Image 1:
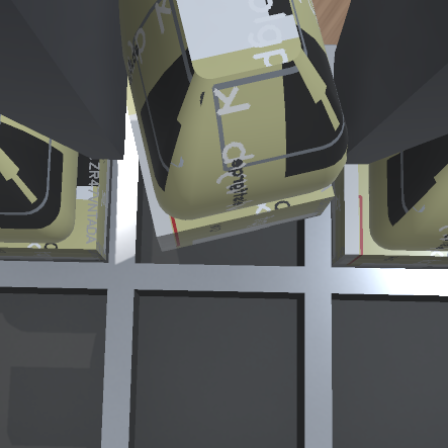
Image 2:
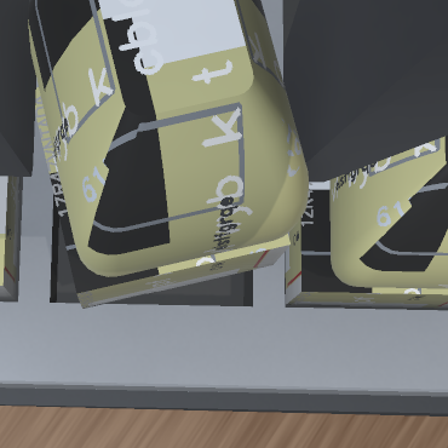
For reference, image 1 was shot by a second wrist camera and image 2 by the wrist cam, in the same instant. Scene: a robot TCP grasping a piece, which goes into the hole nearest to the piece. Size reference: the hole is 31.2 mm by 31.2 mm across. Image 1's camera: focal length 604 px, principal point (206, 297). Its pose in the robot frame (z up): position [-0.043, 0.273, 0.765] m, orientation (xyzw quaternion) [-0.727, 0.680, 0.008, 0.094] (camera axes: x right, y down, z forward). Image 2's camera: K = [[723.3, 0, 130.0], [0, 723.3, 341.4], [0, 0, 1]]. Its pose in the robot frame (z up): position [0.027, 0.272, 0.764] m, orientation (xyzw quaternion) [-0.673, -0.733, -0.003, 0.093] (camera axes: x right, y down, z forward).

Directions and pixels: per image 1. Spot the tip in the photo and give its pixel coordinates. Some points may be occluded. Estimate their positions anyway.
(222, 159)
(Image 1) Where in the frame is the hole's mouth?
(221, 182)
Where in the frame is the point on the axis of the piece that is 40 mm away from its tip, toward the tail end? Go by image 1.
(232, 29)
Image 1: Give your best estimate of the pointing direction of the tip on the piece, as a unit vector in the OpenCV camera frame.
[0.00, 0.12, 0.99]
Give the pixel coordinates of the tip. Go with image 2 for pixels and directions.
(155, 197)
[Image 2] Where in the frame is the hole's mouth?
(153, 206)
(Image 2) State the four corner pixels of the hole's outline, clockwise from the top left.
(56, 108), (253, 112), (253, 306), (49, 302)
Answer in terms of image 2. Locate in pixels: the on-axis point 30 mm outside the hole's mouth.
(161, 124)
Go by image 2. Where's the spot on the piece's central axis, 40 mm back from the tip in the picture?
(170, 53)
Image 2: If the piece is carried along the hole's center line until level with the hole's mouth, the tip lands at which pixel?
(153, 214)
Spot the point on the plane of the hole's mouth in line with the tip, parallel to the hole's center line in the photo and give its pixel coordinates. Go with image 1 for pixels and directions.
(221, 175)
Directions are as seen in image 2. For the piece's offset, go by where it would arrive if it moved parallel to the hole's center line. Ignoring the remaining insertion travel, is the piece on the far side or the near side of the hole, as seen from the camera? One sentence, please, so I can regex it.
It is on the near side.
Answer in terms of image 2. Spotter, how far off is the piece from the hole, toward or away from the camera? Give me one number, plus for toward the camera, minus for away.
+1.4 mm
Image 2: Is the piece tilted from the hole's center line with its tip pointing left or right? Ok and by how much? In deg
0 degrees
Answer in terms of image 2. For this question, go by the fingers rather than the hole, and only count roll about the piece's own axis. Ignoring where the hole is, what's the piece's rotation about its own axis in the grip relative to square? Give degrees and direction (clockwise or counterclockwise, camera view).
14° counterclockwise
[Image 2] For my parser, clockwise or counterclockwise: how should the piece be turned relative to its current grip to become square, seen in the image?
clockwise
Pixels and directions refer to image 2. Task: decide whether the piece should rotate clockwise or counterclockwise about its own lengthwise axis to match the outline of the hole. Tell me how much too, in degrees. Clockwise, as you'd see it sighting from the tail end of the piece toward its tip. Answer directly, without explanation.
Clockwise, 14 degrees
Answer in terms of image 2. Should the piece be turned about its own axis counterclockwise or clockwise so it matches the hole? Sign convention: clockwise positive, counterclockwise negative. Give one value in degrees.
14
